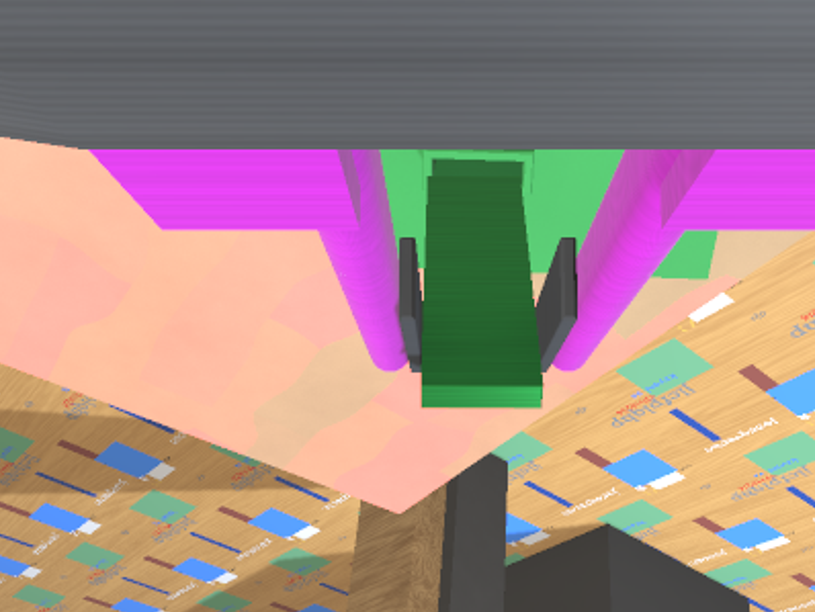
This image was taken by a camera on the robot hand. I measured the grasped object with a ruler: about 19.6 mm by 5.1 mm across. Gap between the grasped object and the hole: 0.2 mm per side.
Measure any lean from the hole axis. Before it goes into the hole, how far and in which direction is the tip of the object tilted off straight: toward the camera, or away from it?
4° toward the camera

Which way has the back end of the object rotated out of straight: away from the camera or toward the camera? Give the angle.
Away from the camera, 4°

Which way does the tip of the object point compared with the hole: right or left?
Left

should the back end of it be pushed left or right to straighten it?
left
